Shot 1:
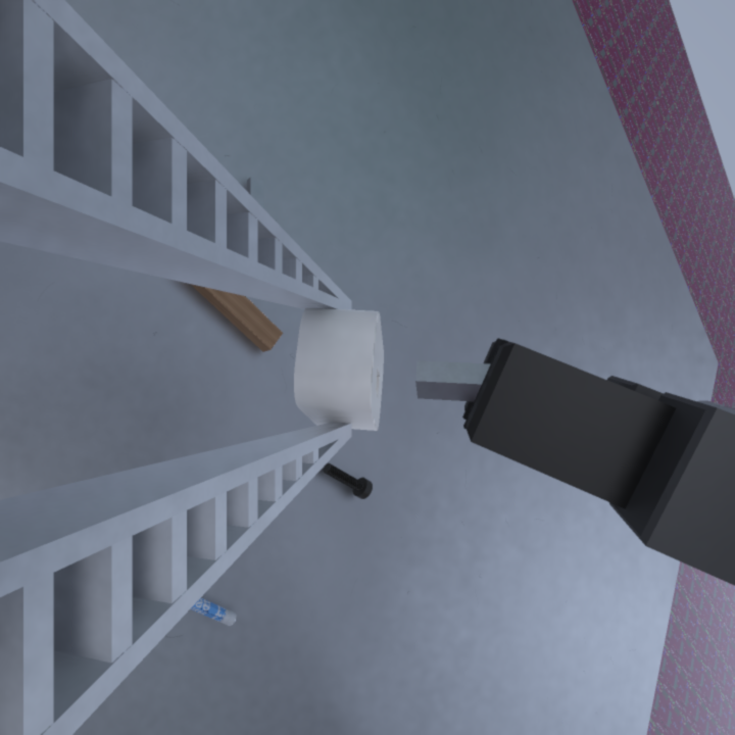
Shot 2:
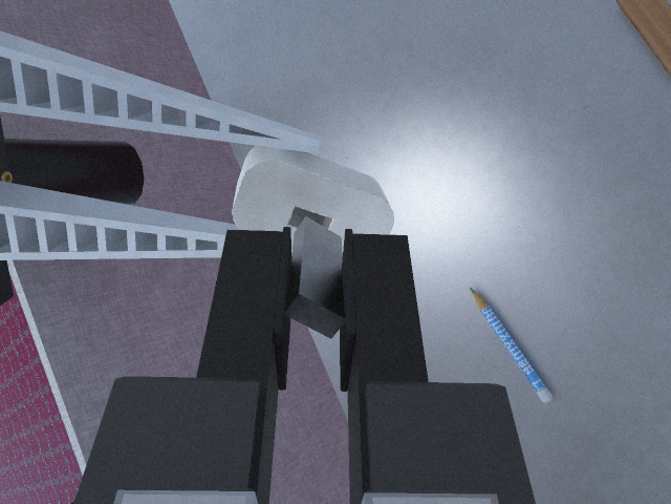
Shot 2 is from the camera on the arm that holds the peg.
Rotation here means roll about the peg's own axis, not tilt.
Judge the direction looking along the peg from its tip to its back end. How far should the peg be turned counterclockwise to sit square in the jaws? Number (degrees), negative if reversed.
-31
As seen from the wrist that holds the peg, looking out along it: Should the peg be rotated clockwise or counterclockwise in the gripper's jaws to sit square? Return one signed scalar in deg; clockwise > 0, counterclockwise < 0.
-31
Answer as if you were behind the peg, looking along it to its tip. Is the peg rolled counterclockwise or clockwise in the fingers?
Clockwise
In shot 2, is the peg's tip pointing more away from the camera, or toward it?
Away
